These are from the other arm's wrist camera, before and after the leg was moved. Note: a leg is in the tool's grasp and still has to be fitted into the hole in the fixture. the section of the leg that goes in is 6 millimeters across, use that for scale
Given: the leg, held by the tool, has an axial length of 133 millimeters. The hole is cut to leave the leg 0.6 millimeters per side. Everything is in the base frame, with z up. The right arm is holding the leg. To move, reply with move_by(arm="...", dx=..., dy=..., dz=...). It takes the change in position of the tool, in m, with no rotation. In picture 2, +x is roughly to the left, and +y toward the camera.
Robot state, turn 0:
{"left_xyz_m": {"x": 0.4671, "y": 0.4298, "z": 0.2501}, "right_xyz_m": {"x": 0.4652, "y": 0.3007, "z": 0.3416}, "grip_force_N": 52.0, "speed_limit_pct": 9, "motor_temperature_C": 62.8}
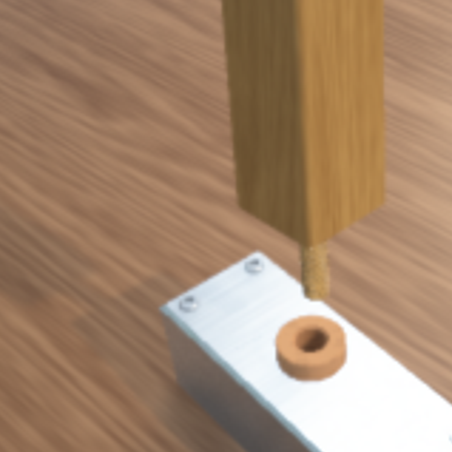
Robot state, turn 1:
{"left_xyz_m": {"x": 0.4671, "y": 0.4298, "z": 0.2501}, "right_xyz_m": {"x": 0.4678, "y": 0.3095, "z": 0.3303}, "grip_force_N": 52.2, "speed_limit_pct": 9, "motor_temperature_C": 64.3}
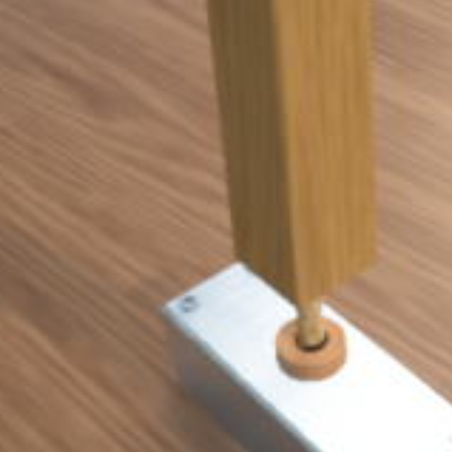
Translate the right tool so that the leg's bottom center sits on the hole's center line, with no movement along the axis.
move_by(arm="right", dx=0.0001, dy=0.0004, dz=0.0000)
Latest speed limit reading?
9%
